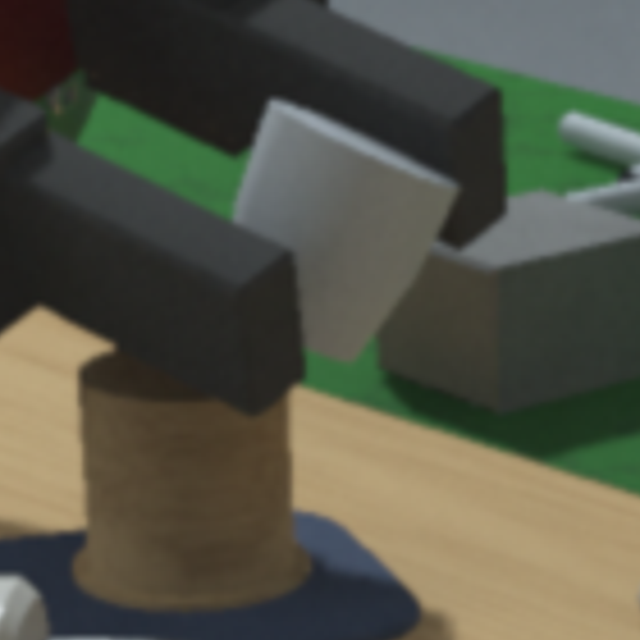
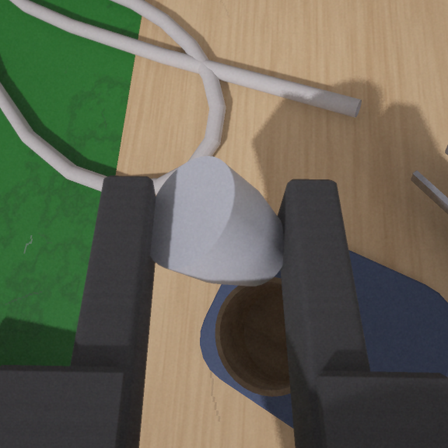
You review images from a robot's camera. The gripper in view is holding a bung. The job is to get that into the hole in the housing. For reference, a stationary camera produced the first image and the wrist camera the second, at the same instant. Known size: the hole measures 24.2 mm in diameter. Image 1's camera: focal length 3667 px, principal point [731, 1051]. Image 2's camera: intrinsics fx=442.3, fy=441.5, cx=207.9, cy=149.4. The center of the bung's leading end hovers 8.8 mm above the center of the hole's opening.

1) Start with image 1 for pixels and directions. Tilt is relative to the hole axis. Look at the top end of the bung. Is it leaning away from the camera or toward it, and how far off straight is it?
Away from the camera, 9 degrees

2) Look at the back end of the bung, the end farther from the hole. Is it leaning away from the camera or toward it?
Away

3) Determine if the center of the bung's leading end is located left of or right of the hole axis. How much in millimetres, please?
13.2 mm right

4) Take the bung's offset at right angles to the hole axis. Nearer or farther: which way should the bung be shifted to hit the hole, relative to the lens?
Farther

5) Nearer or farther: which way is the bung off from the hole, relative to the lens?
Nearer
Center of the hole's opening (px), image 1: [182, 370]
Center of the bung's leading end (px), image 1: [287, 331]
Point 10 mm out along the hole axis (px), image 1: [179, 293]
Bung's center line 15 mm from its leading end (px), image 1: [334, 218]
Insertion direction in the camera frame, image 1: [-0.02, 0.89, 0.46]
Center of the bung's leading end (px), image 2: [257, 249]
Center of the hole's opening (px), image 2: [267, 333]
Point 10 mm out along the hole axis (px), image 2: [258, 333]
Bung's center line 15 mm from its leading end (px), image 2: [217, 226]
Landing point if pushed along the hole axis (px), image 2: [264, 254]
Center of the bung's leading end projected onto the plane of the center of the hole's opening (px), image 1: [290, 400]

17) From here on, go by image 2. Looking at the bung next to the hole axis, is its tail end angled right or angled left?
Left
